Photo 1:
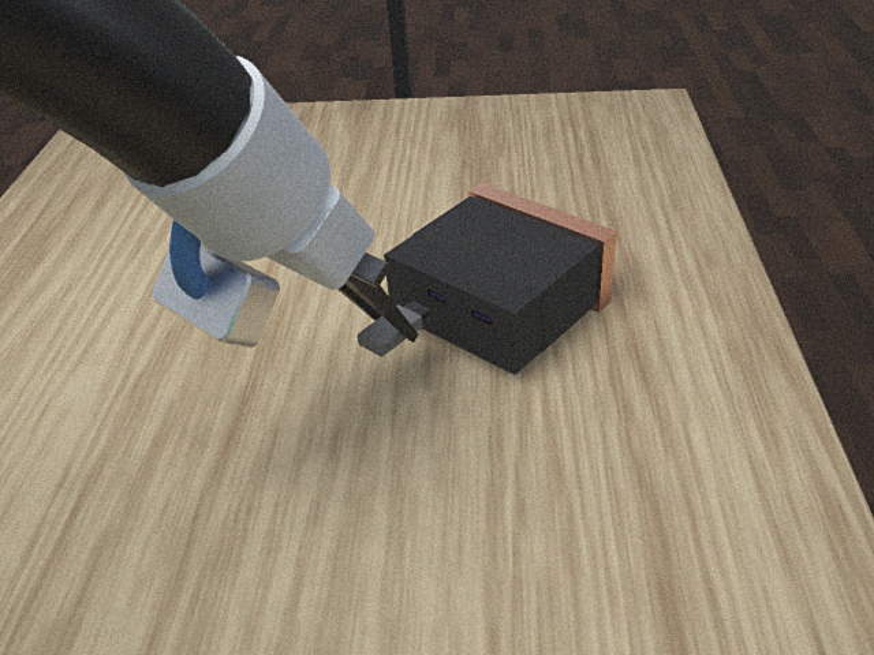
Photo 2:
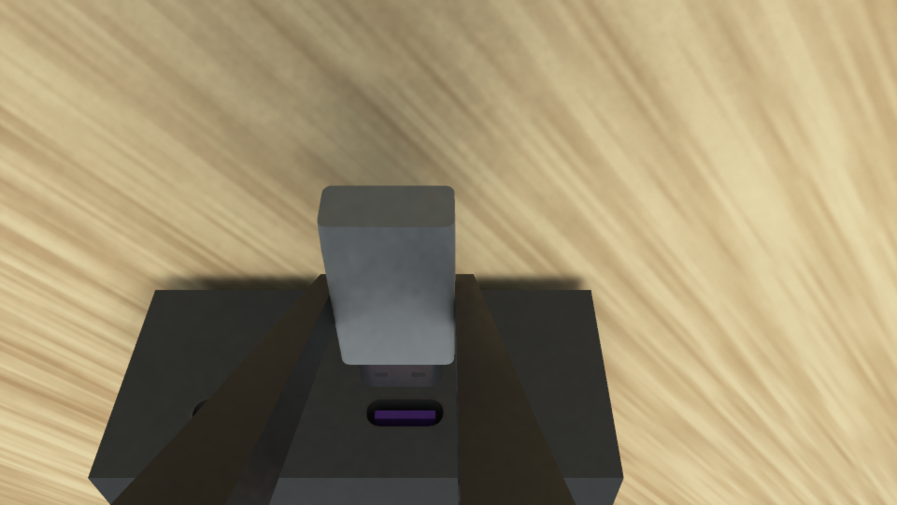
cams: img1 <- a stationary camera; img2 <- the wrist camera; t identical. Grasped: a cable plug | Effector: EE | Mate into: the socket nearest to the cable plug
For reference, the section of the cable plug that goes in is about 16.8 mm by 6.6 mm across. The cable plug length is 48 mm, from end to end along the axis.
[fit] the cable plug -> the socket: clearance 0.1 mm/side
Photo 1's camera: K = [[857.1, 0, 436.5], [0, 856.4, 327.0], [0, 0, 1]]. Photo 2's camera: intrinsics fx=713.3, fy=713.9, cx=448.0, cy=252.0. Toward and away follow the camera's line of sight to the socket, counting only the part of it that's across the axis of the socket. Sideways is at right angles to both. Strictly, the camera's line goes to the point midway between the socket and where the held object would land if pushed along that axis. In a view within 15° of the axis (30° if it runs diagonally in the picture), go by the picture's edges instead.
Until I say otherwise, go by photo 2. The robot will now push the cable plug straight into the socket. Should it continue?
Yes. It's lined up and straight, so guide it straight in.

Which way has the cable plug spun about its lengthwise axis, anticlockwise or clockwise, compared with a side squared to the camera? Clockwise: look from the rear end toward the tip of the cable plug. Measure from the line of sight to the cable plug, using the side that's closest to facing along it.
clockwise

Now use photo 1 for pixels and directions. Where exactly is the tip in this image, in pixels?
[420, 307]

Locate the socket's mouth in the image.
[436, 296]

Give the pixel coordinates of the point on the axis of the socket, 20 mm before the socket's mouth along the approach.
[416, 311]

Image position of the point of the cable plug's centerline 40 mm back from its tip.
[378, 339]

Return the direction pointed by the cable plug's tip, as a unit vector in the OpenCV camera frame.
[0.65, -0.51, 0.56]

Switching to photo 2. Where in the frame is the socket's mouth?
[404, 412]

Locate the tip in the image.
[401, 373]

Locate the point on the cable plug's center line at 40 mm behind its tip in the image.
[389, 239]

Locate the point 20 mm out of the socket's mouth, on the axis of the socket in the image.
[400, 362]

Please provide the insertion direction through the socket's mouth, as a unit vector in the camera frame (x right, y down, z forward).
[0.00, 0.68, 0.74]

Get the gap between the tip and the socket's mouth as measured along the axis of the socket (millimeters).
15.8 mm

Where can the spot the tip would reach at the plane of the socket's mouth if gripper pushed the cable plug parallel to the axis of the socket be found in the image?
[404, 412]

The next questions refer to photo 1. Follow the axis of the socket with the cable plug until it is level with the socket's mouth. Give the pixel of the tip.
[436, 296]
